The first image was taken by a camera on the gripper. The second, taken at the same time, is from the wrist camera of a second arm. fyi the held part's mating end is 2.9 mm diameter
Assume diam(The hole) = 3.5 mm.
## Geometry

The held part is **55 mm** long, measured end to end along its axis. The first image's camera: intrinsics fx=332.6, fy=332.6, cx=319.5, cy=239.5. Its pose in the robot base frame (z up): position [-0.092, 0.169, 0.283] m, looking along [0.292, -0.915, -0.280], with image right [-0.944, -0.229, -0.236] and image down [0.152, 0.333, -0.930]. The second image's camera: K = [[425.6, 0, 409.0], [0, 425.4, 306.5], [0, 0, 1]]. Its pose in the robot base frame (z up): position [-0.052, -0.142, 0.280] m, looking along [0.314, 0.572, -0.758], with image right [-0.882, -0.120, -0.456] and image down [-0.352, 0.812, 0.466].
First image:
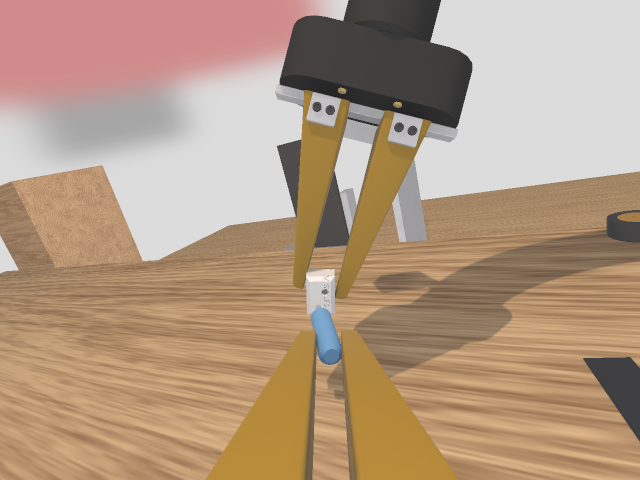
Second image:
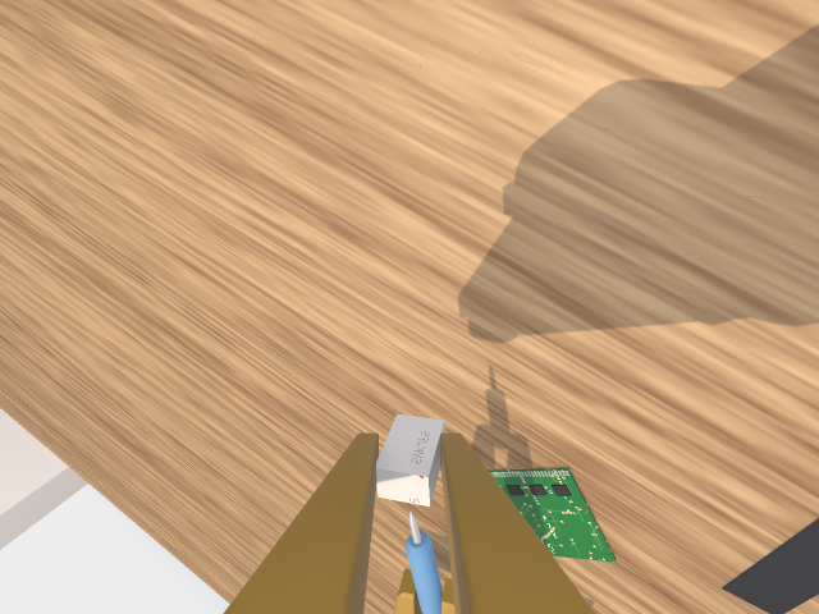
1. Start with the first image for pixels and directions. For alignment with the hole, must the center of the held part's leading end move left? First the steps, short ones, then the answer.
Leading end at (317, 304), hole at (324, 292)
Gap along the axis ≈ 15.8 mm
Pushed straight in, it lands at (318, 293)
Its miss has a component of 6.8 px left
Scale that way ≈ 1.63 px/mm
Offset = 6.8 / 1.63 = 4.2 mm
Answer: No

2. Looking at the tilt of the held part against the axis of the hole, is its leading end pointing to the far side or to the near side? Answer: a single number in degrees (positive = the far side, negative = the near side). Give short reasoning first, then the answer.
Leading end at (317, 304)
50 mm back along its center line: (329, 350)
If it were straight, that would be at (314, 356)
The difference has a component of 6.0 px to the near side
At about 2.09 px/mm, that's 6.0 / 2.09 = 2.9 mm
Its tail end leans asin(2.9 / 50) = 3° that way, so its leading end points to the far side
Answer: 3

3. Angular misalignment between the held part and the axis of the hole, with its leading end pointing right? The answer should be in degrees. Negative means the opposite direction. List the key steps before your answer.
Leading end at (317, 304)
50 mm back along its center line: (329, 350)
If it were straight, that would be at (314, 356)
The difference has a component of 15.0 px right
At about 2.37 px/mm, that's 15.0 / 2.37 = 6.3 mm
Its tail end leans asin(6.3 / 50) = 7° that way, so its leading end points left
Answer: -7
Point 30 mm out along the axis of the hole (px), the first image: (324, 315)
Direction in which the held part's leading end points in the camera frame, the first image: [-0.11, -0.20, 0.97]
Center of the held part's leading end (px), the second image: (410, 511)
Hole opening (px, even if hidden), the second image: (419, 485)
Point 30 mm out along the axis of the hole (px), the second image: (423, 540)
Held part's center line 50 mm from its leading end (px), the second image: (432, 601)
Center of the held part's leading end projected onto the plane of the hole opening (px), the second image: (407, 481)

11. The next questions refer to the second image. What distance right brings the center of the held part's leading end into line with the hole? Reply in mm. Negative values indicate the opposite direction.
3.8

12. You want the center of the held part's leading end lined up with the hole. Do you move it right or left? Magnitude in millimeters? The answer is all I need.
Right, 3.8 mm
